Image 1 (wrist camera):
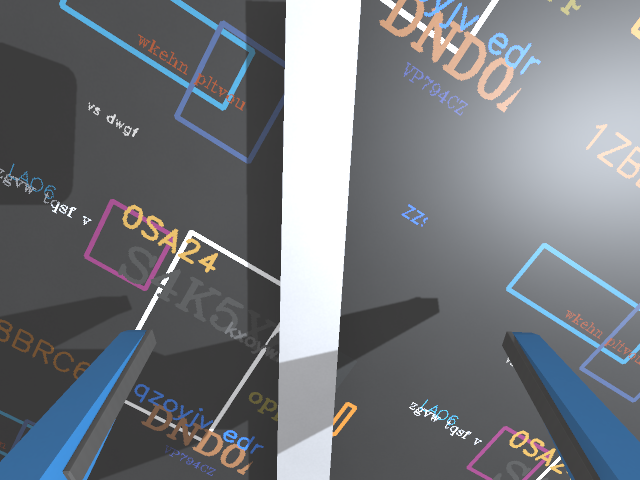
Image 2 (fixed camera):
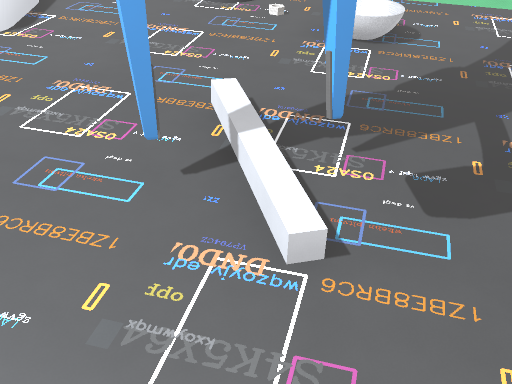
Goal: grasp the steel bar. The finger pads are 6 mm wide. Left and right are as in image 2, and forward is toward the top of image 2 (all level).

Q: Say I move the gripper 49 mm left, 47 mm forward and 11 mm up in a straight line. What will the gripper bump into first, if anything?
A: Nothing
